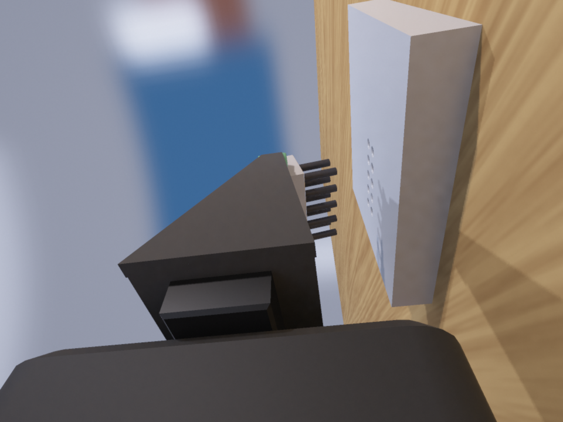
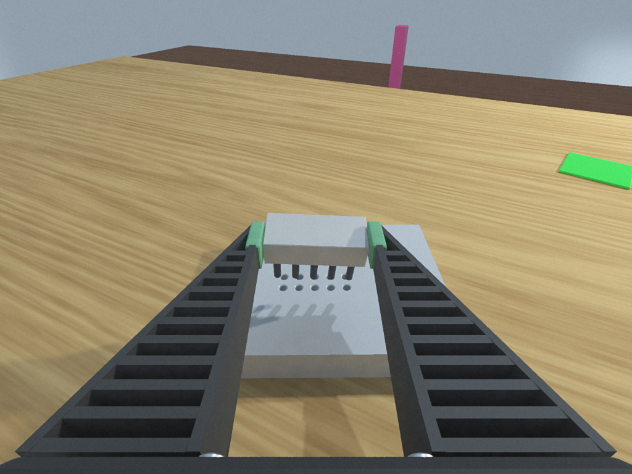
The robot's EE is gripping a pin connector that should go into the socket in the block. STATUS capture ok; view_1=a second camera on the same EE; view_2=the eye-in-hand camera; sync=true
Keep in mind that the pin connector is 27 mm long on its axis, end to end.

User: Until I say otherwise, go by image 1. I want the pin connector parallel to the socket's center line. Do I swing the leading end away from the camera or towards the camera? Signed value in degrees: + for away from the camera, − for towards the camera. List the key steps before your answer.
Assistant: If it were straight, the pin connector would be seen about 86° from end-on
It's seen about 74° from end-on
Its rear end leans 86 - 74 = 12° towards the camera, so its leading end points away from the camera
So: -12

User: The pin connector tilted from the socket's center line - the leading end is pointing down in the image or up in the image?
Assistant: up

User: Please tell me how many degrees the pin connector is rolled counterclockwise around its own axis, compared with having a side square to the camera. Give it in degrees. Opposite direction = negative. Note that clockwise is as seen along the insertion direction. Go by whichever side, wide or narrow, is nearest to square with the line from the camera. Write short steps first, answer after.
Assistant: Across its leading end, its midline runs from x=332, y=163 to x=332, y=229
Square to the camera, that would run from x=324, y=159 to x=340, y=237
So it's rolled about 36° clockwise
So: -36

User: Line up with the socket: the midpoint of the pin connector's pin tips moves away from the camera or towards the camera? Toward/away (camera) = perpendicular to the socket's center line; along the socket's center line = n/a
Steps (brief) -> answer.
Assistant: Image 1: leading end at x=332, y=198, socket at x=370, y=179
Image 2: leading end at x=313, y=269, socket at x=314, y=281
Let g be the gap along the axis, d the offset away from image 1's camera, and s the offset downward in image 1
s ≈ 6.7 mm
In image 1 it looks 16.8 mm out along the axis: 0.98 g + 0.18 d = 16.8
In image 2 it looks -0.5 mm across the axis (right is positive): -0.55 d - 0.84 s = -0.5
Solving: g = 18.9 mm, d = -9.3 mm
So: away

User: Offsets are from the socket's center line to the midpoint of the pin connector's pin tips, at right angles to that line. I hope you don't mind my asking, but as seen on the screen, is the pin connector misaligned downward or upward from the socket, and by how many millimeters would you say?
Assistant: Downward, 6.7 mm

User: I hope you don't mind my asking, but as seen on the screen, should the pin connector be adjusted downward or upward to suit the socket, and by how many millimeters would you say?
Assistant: Upward, 6.7 mm
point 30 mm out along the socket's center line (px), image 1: x=305, y=187
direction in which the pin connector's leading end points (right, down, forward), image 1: [0.97, -0.21, 0.13]
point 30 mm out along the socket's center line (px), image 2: x=314, y=234
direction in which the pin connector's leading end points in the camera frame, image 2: [-0.05, 0.65, 0.76]
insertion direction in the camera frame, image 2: [0.00, 0.81, 0.59]
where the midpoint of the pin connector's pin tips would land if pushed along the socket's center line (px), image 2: x=313, y=298
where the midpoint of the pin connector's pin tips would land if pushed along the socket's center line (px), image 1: x=375, y=193

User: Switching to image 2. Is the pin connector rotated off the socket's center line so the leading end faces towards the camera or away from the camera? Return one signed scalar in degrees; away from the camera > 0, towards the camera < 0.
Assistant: 13

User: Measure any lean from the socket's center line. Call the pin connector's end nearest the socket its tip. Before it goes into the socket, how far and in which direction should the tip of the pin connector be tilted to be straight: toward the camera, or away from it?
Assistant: 13° toward the camera
